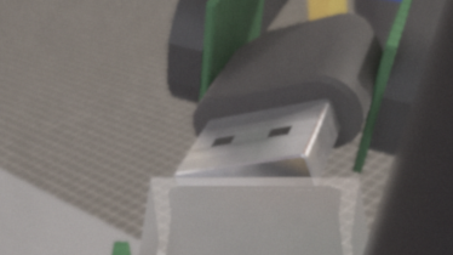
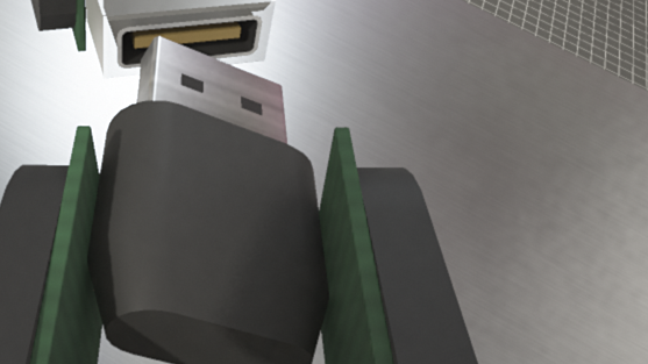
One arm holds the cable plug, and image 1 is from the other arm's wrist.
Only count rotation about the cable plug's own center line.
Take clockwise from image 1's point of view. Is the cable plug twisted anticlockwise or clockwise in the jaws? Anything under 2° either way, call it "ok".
Anticlockwise

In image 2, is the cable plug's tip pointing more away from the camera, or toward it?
Away
